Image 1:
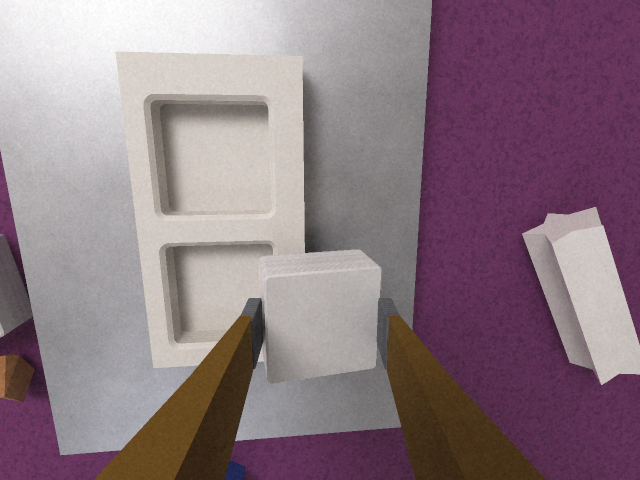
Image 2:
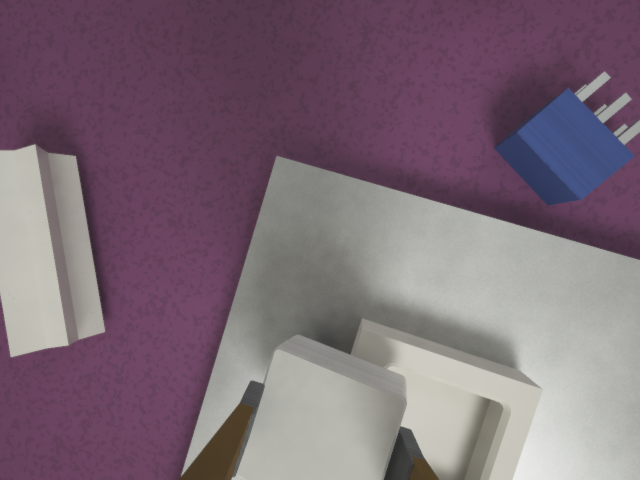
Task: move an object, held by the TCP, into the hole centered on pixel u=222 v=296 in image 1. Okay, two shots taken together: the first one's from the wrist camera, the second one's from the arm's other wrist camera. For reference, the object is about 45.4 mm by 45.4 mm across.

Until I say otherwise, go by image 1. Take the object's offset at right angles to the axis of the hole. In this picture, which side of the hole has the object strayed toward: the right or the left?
It has strayed toward the right.
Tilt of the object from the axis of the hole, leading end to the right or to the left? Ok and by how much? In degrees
8° left
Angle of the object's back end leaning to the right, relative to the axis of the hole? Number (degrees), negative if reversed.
8
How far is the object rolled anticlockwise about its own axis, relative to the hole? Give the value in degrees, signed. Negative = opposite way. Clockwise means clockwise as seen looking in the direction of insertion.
0
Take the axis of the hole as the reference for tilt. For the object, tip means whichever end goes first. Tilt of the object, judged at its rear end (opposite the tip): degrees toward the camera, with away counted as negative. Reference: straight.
-2°
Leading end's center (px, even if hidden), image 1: x=311, y=300
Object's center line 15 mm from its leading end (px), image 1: x=319, y=316
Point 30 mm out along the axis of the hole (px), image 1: x=209, y=327
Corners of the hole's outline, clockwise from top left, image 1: x=163, y=247, x=272, y=244, x=275, y=340, x=173, y=346
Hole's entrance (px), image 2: x=428, y=442
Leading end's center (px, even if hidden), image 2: x=331, y=410
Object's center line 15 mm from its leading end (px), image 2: x=322, y=427
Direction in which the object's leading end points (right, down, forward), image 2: [0.23, 0.08, 0.97]
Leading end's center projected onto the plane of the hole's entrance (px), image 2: x=332, y=403
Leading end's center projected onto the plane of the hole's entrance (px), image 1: x=310, y=295
